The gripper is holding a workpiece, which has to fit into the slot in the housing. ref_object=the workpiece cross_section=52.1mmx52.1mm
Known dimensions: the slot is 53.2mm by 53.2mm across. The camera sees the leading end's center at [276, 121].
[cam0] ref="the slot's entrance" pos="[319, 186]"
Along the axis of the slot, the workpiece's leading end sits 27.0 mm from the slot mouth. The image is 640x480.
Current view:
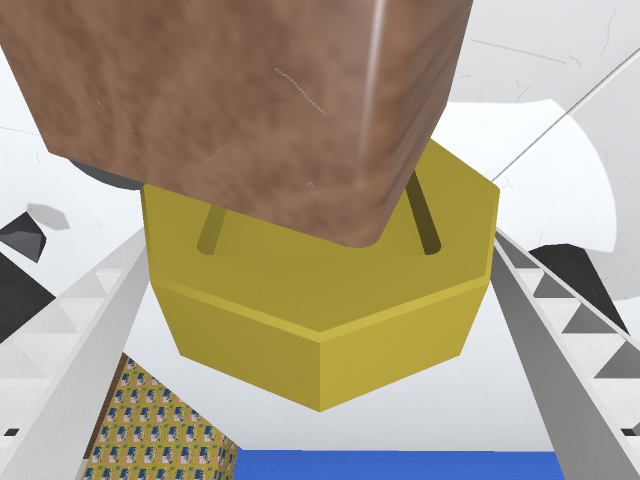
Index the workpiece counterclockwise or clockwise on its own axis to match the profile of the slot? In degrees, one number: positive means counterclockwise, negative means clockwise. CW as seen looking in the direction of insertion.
24
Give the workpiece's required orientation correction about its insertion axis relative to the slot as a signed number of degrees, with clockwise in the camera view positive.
-24°
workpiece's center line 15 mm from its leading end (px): [273, 27]
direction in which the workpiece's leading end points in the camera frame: [-0.04, 0.76, 0.65]
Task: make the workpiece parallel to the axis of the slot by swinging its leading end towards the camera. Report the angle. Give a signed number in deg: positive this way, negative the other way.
0
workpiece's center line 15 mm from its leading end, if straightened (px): [269, 27]
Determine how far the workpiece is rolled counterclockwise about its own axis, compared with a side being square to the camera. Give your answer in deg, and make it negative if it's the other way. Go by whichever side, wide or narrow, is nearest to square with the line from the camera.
-29
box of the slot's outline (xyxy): [193, 139, 445, 254]
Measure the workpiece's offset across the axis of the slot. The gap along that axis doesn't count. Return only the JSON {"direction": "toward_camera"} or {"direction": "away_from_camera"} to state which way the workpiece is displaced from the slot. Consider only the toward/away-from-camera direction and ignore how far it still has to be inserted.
{"direction": "toward_camera"}
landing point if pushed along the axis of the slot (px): [285, 237]
